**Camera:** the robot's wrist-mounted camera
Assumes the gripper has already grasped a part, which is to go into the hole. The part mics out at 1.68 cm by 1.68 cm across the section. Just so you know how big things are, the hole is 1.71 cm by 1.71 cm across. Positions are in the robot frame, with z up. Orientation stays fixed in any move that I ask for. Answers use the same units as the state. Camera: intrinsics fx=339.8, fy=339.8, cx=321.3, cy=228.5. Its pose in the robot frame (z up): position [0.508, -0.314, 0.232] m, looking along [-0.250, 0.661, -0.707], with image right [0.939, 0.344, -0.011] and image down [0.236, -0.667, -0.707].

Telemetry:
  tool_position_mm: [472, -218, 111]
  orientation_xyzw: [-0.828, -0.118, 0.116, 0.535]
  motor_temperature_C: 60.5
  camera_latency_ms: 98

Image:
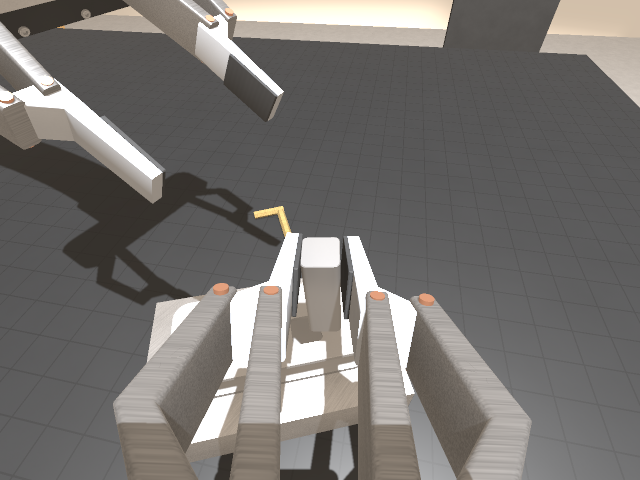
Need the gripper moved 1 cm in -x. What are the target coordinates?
[462, -218, 111]

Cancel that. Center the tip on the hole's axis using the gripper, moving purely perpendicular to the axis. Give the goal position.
[461, -220, 111]
